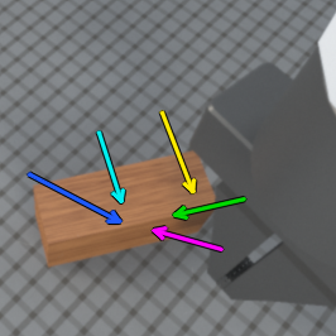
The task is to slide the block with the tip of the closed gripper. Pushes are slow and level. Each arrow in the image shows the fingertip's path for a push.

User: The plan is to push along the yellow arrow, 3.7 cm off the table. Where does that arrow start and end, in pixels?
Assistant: From [162, 112] to [192, 191]

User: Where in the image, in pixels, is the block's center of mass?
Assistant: [120, 210]

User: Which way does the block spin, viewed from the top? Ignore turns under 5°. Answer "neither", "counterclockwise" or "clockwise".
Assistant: clockwise
